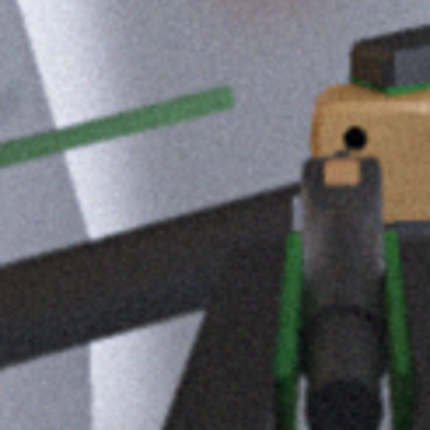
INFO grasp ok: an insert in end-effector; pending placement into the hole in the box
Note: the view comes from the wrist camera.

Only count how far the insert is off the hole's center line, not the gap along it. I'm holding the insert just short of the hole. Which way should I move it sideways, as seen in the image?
Right.

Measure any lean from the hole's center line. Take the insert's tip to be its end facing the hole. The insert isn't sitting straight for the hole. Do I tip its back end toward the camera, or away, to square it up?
Away
